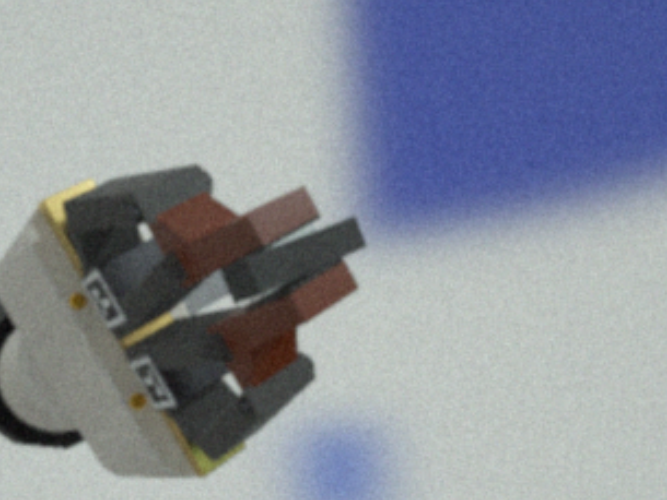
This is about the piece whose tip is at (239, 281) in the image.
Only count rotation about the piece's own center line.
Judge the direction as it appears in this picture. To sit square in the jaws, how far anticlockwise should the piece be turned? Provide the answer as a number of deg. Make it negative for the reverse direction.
4.2
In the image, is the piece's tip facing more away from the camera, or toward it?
toward
